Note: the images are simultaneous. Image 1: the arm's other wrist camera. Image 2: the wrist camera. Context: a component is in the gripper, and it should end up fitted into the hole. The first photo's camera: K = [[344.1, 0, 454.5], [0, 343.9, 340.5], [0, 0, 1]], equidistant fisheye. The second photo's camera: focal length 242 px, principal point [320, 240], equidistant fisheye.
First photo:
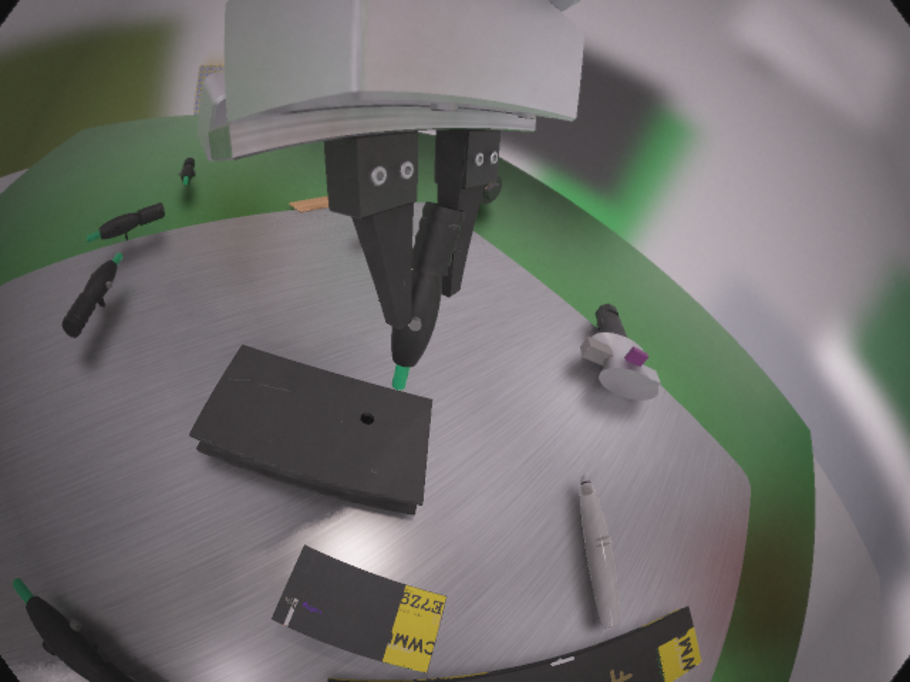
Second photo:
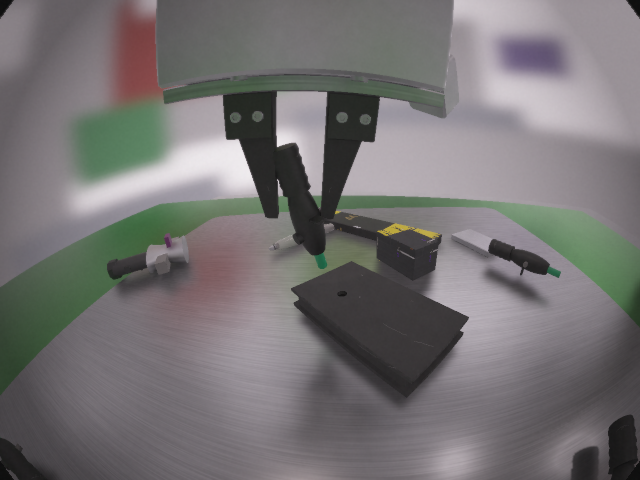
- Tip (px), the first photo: [398, 386]
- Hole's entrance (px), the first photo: [367, 418]
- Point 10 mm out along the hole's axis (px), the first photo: [371, 402]
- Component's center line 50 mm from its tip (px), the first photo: [435, 243]
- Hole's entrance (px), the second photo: [342, 293]
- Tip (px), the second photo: [322, 266]
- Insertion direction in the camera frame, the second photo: [0.09, 0.92, 0.38]
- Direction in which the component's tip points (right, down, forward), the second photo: [0.26, 0.80, 0.54]
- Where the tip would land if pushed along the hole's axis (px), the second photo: [325, 291]
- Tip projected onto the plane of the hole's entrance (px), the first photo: [389, 412]
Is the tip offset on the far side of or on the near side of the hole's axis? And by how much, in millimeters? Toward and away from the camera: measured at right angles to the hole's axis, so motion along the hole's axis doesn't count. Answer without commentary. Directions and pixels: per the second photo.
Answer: Far side, 2.9 mm
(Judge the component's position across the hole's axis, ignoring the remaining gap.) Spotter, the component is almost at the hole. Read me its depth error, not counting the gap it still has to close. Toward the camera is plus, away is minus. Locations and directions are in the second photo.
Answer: -2.9 mm
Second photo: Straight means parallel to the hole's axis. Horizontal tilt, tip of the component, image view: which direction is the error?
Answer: Right
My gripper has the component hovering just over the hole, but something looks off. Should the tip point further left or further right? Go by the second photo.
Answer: Further left.
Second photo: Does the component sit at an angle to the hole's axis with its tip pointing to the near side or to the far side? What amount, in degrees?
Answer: Far side, 12°
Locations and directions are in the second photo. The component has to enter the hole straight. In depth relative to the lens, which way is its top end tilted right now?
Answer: Toward the lens
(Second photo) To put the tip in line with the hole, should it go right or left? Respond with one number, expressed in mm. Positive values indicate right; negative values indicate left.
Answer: +8.8
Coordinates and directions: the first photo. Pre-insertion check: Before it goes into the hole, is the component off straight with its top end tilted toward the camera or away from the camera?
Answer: Its top end is tilted 15° away from the camera.
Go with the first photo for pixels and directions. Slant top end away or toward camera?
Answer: toward
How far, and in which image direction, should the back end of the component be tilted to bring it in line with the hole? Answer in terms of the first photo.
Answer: 4° to the right
